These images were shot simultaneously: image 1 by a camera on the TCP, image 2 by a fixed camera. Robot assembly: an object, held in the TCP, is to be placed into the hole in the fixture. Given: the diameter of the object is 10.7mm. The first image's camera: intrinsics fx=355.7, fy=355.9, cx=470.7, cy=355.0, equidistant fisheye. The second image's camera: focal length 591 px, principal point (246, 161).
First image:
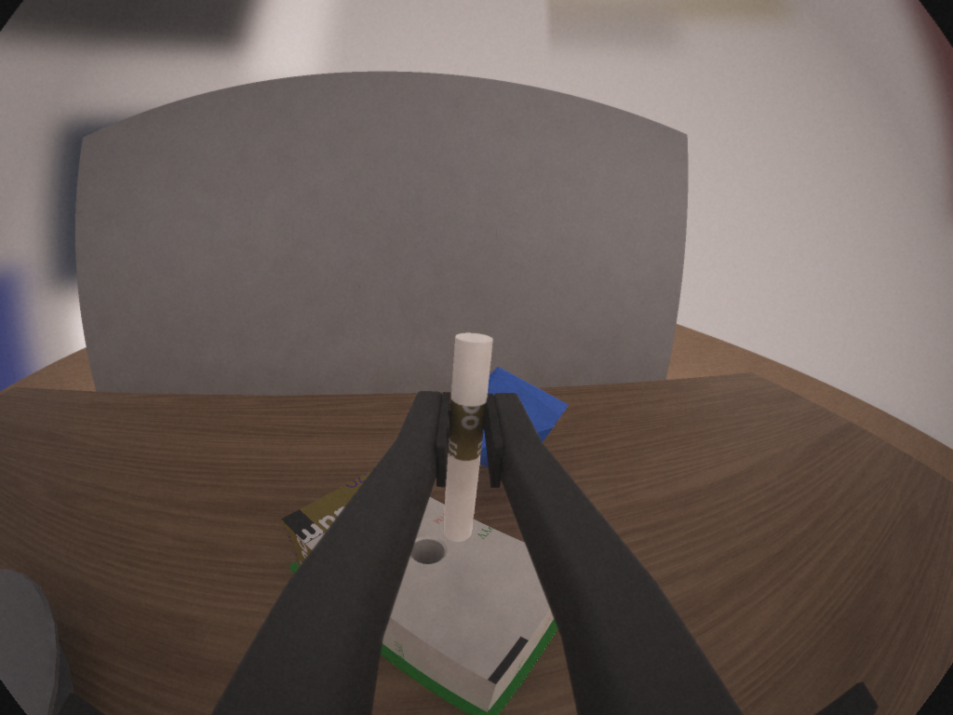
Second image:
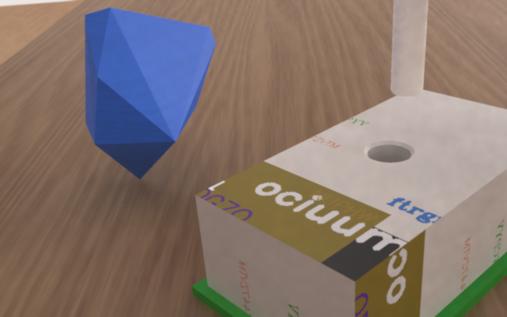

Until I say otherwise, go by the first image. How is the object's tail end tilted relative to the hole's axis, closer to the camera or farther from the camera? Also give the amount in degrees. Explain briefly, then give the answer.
Tip at (457, 532)
50 mm back along its center line: (467, 418)
If it were straight, that would be at (460, 418)
The difference has a component of 0.5 px closer to the camera
At about 1.48 px/mm, that's 0.5 / 1.48 = 0.3 mm
Its tail end leans asin(0.3 / 50) = 0° that way
Answer: 0°
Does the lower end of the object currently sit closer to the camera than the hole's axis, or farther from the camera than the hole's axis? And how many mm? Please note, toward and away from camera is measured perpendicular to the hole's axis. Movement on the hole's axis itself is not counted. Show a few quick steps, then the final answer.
The first image: tip at (457, 532), hole at (427, 549)
The second image: tip at (406, 91), hole at (389, 151)
Let g be the gap along the axis, d the offset away from the first image's camera, and s the offset to the right in the first image
s ≈ 12.0 mm
In the first image it looks 6.2 mm out along the axis: 0.67 g + 0.75 d - 0.04 s = 6.2
In the second image it looks 20.5 mm out along the axis: 0.9 g - 0.03 d + 0.44 s = 20.5
Solving: g = 16.7 mm, d = -6.0 mm
Answer: Closer, 6.0 mm
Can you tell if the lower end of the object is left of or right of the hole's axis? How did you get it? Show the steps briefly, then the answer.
Tip at (457, 532), hole at (427, 549)
Gap along the axis ≈ 16.8 mm
Pushed straight in, it lands at (456, 560)
Its miss has a component of 29.1 px right
Scale that way ≈ 2.42 px/mm
Offset = 29.1 / 2.42 = 12.0 mm
Answer: Right
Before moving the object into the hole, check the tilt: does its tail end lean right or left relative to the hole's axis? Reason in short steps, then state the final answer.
Tip at (457, 532)
50 mm back along its center line: (467, 418)
If it were straight, that would be at (460, 418)
The difference has a component of 6.2 px right
At about 3.23 px/mm, that's 6.2 / 3.23 = 1.9 mm
Its tail end leans asin(1.9 / 50) = 2° that way, so its tip points left
Answer: Right
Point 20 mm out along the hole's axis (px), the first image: (425, 516)
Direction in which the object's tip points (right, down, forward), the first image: [-0.08, 0.95, 0.29]
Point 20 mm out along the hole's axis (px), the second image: (390, 96)
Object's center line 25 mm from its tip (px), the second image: (410, 18)
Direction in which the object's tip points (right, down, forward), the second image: [0.07, 0.91, 0.42]
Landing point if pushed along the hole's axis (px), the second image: (404, 136)
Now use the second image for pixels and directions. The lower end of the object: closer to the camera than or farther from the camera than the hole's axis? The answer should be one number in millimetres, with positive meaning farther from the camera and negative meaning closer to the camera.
12.4
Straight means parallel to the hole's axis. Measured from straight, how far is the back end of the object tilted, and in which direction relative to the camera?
2°, away from the camera
